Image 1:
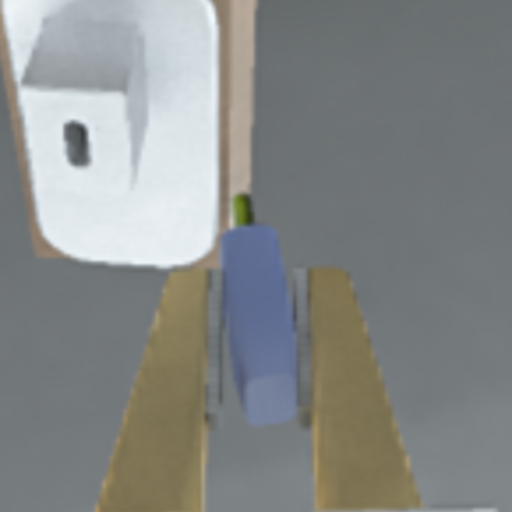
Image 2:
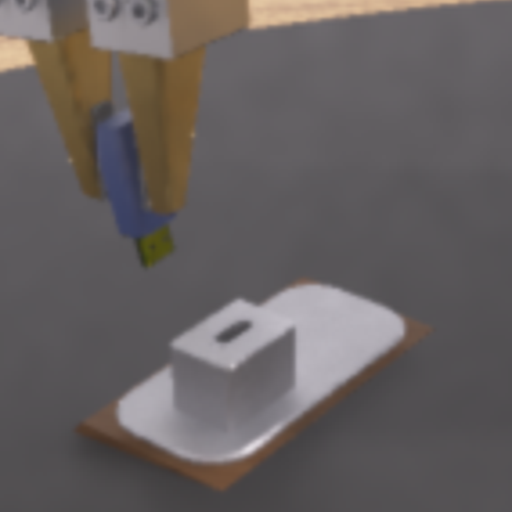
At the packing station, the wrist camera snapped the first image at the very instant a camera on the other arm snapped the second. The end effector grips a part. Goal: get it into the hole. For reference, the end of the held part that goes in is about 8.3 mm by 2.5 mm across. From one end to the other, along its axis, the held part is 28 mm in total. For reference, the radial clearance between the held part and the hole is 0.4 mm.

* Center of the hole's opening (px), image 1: [77, 144]
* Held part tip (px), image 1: [241, 213]
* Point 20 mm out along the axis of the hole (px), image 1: [41, 270]
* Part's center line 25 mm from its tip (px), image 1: [267, 377]
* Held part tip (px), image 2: [158, 258]
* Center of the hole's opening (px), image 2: [233, 331]
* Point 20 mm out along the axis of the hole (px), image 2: [232, 231]
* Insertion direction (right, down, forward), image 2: [0.01, 0.73, 0.68]
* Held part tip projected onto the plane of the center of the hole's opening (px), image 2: [159, 282]
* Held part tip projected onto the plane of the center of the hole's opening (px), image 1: [245, 183]
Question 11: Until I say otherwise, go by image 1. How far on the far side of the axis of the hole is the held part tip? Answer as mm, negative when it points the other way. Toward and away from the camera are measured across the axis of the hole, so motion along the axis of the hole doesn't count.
1.7
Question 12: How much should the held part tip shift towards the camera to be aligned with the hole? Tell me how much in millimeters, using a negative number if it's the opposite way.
1.7
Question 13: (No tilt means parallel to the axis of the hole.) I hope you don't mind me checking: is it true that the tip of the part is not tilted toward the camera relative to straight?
Yes
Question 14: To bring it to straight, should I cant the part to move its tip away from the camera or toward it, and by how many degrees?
Tip toward the camera, 6°
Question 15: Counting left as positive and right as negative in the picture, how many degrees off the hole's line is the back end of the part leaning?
-11°
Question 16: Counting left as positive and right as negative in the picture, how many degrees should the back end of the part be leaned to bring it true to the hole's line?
11°
